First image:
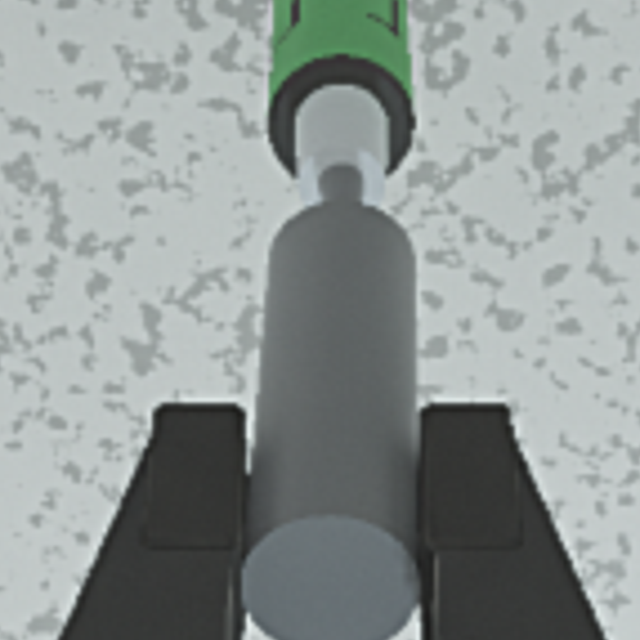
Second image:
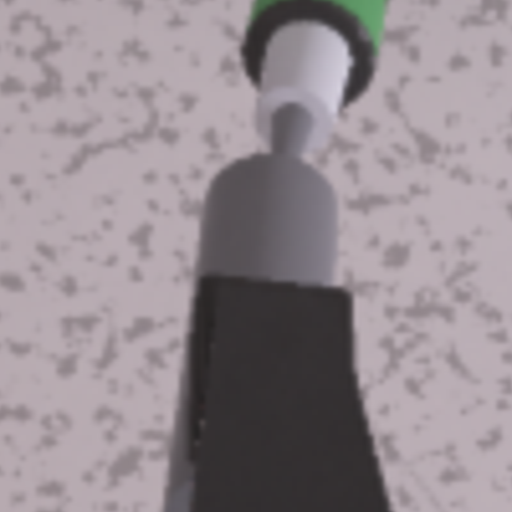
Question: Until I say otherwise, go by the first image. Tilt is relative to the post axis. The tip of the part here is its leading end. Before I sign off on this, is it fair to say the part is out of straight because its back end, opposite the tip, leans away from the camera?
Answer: Yes
